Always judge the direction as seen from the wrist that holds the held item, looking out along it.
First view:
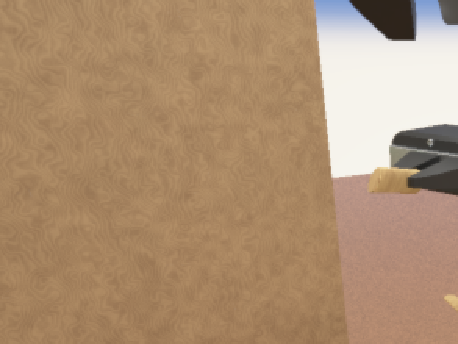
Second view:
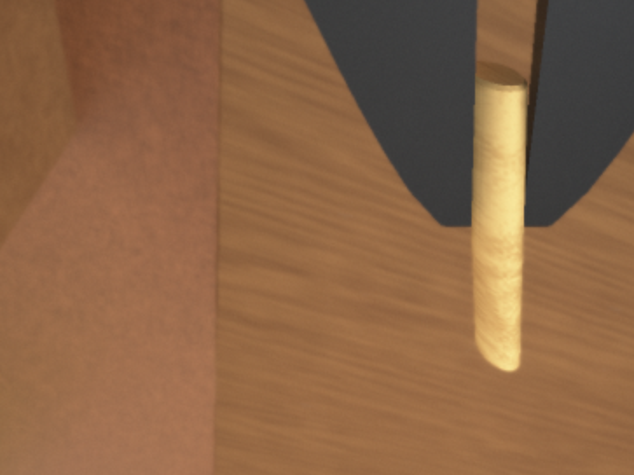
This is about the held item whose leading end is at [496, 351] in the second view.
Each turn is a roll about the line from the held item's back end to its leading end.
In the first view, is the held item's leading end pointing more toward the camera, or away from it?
toward

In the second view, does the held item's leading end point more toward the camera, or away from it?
away

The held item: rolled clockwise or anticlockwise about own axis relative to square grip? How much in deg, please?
21° anticlockwise
